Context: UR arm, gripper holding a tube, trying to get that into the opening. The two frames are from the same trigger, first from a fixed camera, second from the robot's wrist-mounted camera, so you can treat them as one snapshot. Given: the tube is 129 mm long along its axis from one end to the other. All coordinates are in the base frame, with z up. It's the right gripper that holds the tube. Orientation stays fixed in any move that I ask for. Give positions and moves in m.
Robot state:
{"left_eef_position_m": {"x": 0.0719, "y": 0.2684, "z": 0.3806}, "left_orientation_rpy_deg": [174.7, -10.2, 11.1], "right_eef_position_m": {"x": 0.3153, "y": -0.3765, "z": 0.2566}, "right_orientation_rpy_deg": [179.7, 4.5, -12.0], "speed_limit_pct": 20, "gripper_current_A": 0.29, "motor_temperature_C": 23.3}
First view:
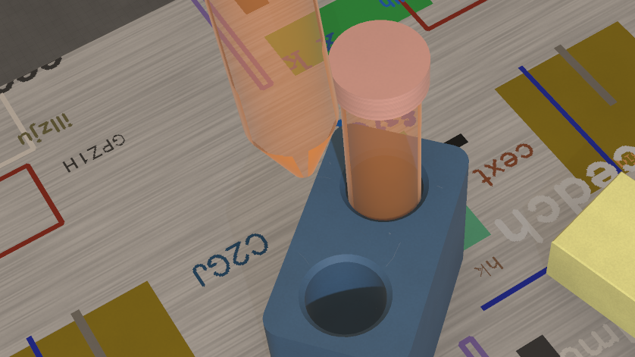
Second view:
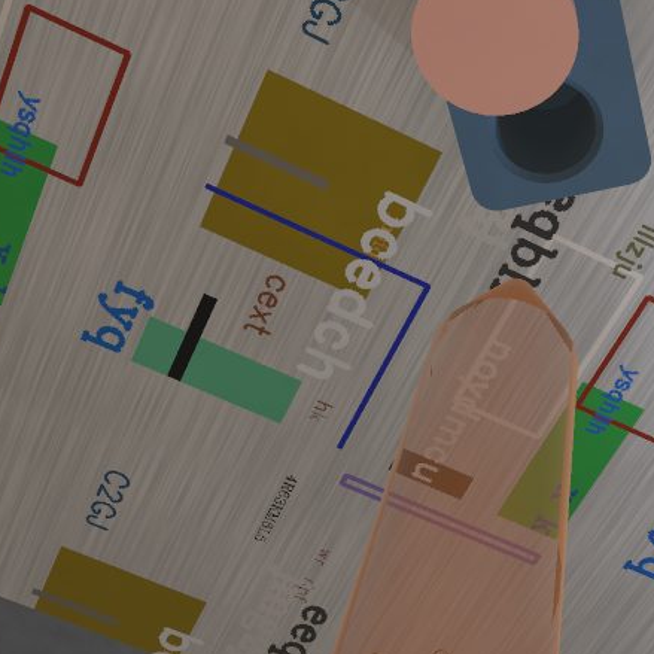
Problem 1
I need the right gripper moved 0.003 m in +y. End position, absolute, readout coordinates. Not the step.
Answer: {"x": 0.3153, "y": -0.3735, "z": 0.2566}
